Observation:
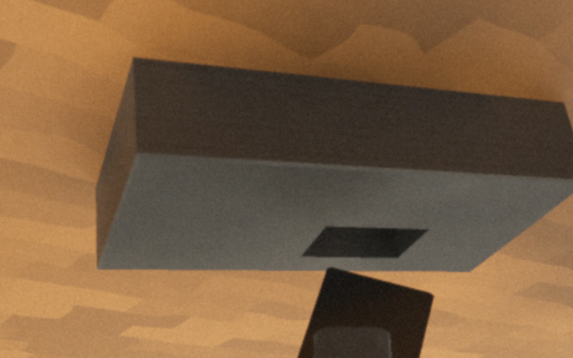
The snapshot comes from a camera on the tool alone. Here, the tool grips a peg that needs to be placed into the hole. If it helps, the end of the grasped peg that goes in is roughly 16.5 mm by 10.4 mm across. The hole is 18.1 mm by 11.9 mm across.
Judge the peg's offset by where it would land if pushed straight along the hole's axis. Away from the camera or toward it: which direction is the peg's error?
Toward the camera.
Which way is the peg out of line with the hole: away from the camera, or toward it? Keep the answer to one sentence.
It is out of line toward the camera.
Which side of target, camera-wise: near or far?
Near.
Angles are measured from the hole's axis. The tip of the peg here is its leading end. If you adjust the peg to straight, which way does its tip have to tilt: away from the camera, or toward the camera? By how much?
Toward the camera, 13 degrees
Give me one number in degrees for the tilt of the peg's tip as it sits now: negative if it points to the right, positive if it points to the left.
-23°
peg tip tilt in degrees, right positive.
23
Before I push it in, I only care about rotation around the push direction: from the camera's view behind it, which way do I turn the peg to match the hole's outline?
Clockwise
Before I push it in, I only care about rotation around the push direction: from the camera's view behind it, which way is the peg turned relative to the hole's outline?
Counterclockwise
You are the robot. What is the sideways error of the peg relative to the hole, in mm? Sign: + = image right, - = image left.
+0.9 mm
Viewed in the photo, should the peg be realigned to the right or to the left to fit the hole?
Left
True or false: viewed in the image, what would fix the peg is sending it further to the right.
False
